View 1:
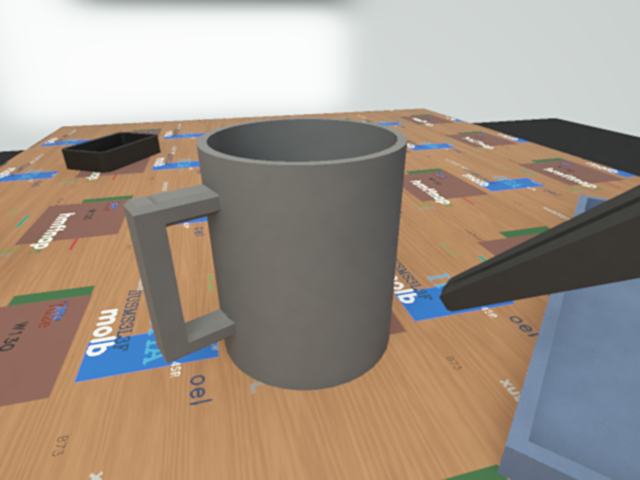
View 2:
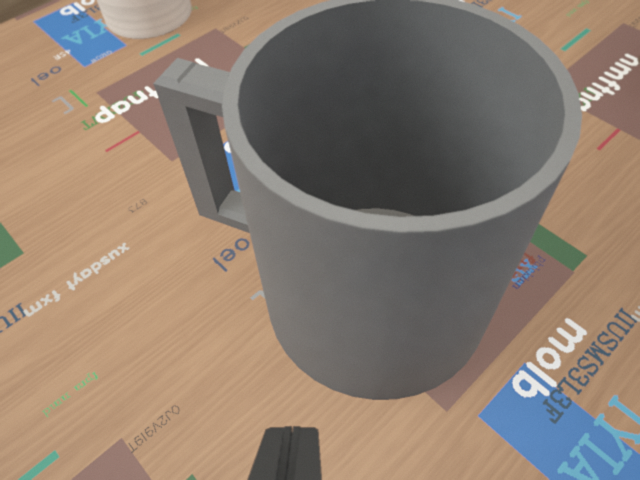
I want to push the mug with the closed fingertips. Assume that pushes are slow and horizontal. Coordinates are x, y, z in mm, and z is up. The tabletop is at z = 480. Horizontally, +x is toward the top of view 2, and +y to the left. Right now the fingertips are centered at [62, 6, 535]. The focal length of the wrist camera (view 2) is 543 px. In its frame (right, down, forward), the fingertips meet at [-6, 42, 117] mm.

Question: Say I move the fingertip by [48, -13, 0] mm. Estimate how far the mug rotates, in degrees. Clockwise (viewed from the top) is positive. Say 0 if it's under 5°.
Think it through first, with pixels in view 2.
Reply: The push goes from [292, 436] to [347, 249].
In view 2, it goes mostly up.
The center of mass is at [364, 222]. Projected to the push's height, it's at [366, 190].
The push's line passes through the center of mass.
Pushing up, through the center of mass, slides it with almost no turn.
Answer: 0

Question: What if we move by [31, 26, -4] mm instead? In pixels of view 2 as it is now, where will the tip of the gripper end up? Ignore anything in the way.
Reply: [195, 317]

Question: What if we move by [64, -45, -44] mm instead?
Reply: [437, 281]
